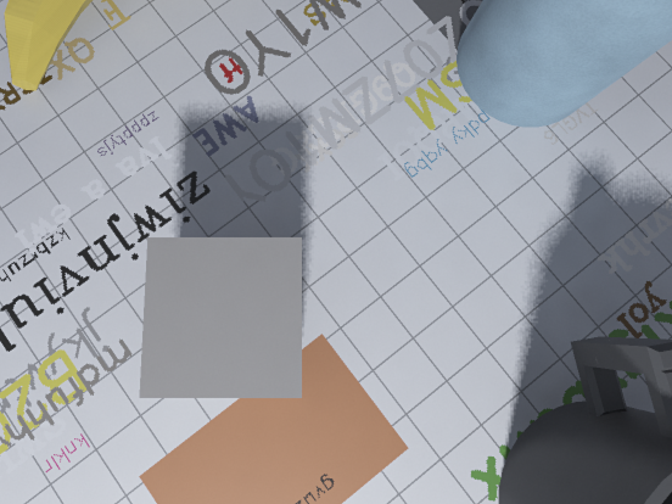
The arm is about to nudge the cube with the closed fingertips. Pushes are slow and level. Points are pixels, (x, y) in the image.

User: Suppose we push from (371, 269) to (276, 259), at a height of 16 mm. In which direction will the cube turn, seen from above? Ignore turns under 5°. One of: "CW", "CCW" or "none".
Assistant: CCW
